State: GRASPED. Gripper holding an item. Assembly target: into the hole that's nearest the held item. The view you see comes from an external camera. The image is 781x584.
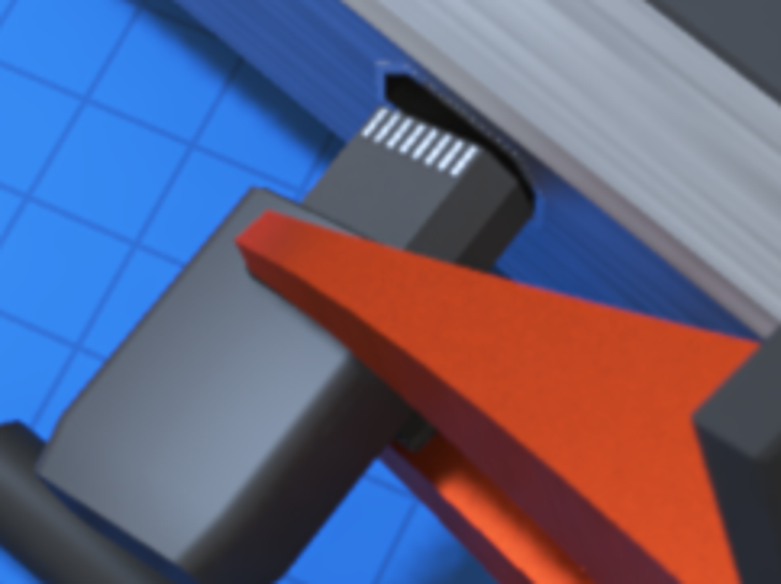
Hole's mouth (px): (459, 137)
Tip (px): (447, 152)
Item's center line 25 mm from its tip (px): (297, 338)
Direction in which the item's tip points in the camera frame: [0.60, -0.77, 0.23]
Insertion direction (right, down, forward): [0.67, -0.69, 0.26]
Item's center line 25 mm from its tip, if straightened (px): (277, 318)
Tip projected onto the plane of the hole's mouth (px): (461, 138)
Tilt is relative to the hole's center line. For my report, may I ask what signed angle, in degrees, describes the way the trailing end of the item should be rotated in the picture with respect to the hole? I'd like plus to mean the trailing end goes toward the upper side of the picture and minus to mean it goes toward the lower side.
+6.2°
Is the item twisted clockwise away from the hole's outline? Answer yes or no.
No
